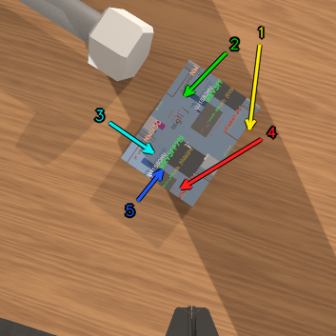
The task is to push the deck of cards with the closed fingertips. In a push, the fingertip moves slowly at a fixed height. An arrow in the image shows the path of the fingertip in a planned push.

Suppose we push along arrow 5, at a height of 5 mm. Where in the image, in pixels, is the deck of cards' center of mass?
(190, 134)

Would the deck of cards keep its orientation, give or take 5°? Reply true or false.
true
